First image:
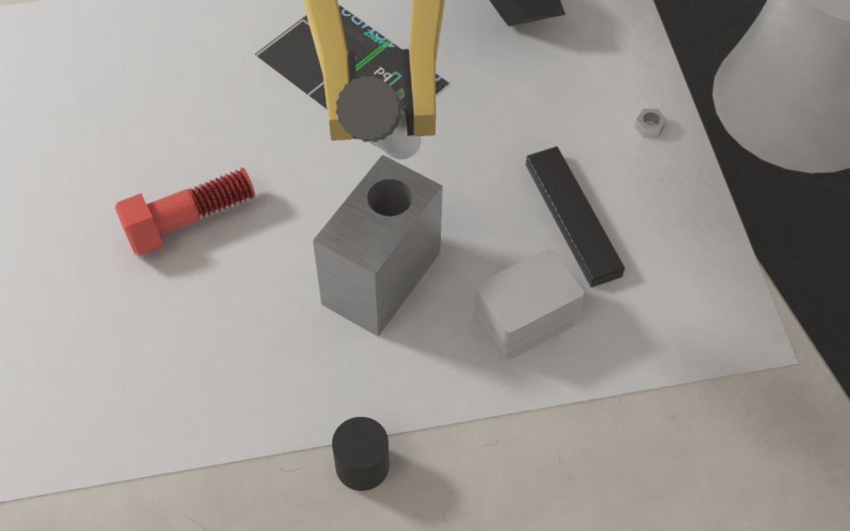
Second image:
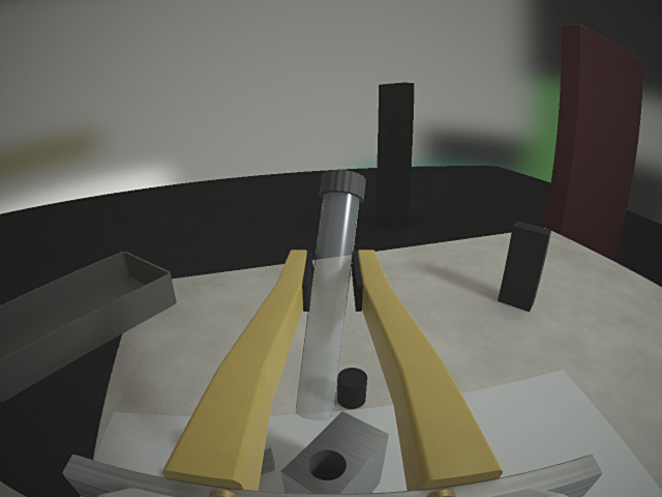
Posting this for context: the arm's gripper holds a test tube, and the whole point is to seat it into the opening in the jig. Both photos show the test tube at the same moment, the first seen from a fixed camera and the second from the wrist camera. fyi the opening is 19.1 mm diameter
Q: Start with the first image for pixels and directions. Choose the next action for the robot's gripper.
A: Tilt the test tube's back end 6° to the right and 32° away from the viewer, pivoting on its tip. Shift the test tube 5.3 mm to the left. Then guide it straight in.
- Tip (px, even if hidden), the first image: (401, 139)
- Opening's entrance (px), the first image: (389, 197)
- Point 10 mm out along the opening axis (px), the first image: (389, 183)
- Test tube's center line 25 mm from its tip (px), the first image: (394, 133)
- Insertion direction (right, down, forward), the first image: [0.00, 0.53, 0.85]
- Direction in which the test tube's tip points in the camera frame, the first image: [0.09, -0.01, 1.00]
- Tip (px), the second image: (313, 415)
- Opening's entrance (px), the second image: (327, 464)
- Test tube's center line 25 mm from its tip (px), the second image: (320, 358)
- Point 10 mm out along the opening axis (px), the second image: (326, 453)
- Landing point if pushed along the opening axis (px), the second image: (316, 464)
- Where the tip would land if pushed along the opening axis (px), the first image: (402, 197)
